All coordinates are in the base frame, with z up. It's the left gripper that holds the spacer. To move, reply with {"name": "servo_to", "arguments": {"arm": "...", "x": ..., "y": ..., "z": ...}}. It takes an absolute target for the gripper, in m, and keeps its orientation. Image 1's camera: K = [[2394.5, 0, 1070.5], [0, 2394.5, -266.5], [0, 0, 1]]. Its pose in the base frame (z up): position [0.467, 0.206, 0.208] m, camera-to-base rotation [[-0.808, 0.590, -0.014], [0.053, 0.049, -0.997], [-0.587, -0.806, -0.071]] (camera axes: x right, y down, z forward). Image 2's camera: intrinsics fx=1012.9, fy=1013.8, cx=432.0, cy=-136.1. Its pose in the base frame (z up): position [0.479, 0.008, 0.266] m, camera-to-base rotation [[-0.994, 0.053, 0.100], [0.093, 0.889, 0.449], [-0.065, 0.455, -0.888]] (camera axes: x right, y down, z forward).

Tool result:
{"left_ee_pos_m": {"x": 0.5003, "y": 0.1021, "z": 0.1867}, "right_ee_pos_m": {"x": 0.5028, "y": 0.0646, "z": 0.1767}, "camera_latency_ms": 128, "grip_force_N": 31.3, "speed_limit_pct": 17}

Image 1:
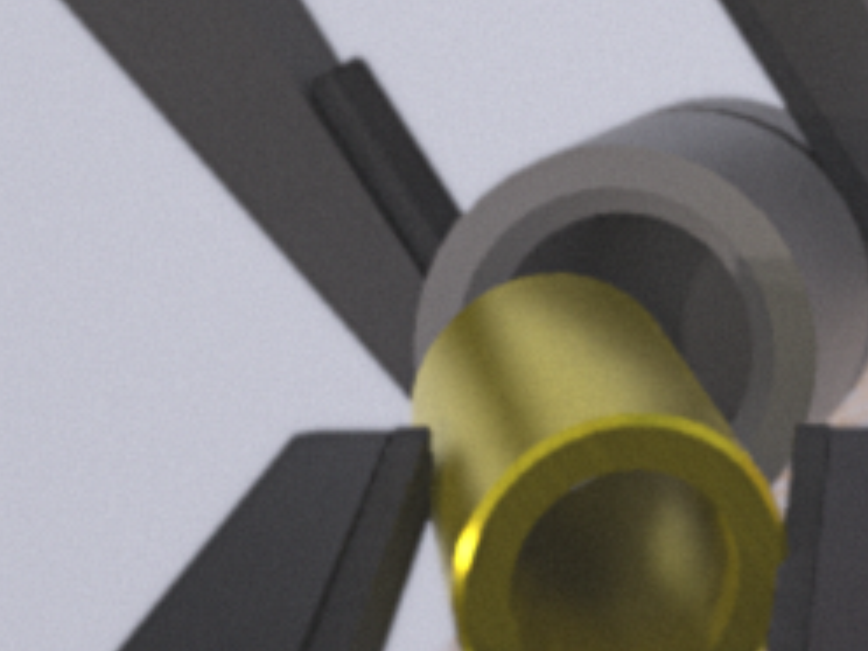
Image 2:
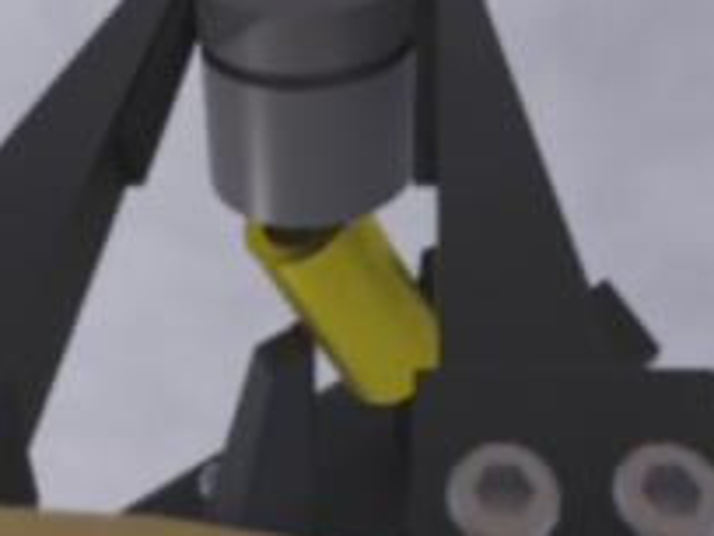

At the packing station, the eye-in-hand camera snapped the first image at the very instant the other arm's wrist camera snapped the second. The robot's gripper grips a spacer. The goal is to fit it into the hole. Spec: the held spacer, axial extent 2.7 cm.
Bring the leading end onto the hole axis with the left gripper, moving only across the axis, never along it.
{"name": "servo_to", "arguments": {"arm": "left", "x": 0.4984, "y": 0.1022, "z": 0.1869}}
